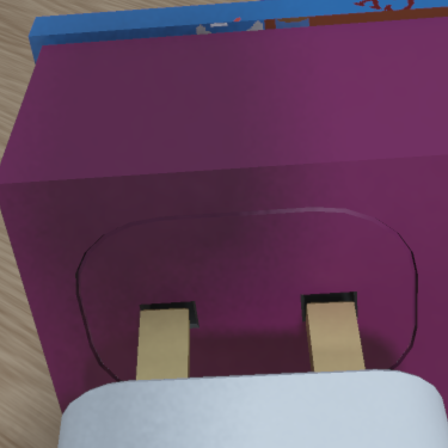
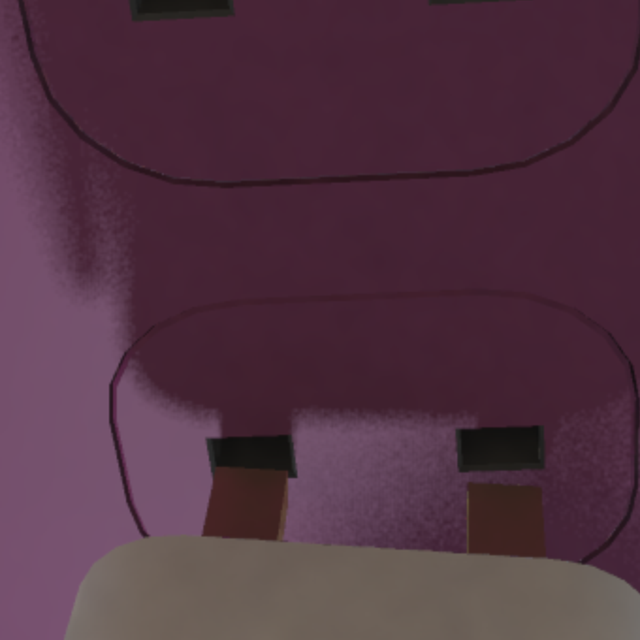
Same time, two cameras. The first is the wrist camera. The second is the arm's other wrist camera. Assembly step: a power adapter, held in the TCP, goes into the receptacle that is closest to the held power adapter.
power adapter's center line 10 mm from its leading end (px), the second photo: (370, 583)
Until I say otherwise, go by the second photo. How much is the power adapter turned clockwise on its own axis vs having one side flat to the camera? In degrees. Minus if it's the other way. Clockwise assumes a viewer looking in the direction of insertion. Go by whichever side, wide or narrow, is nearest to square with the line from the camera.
-2
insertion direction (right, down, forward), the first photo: [0.00, -0.50, 0.86]
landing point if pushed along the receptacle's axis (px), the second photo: (377, 470)
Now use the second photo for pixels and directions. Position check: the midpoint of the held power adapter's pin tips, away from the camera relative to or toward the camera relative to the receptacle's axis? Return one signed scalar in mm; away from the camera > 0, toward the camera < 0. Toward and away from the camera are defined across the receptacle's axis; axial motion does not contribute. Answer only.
2.1
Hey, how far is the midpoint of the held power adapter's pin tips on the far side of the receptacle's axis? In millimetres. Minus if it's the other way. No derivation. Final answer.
2.1
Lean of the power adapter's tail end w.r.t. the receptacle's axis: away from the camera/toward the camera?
toward
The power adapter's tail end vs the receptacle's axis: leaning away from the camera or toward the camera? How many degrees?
4° toward
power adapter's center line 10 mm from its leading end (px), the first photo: (251, 381)
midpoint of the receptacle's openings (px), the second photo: (375, 453)
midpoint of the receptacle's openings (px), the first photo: (249, 311)
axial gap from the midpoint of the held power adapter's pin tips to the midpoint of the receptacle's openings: 2.0 mm
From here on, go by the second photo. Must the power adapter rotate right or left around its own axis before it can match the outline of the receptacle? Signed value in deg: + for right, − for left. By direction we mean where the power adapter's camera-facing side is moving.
-5
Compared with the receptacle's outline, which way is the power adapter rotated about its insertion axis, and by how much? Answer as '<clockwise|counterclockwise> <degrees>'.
clockwise 5
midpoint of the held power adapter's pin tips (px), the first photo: (247, 312)
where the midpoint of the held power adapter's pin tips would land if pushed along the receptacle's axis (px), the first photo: (247, 300)
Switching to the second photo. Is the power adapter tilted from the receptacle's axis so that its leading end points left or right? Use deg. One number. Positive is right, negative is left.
3
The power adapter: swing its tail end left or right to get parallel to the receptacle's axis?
right
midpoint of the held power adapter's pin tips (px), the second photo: (377, 489)
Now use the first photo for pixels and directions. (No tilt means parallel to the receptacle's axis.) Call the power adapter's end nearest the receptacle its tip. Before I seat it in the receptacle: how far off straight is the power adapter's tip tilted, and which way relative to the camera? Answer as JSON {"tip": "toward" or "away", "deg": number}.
{"tip": "toward", "deg": 4}
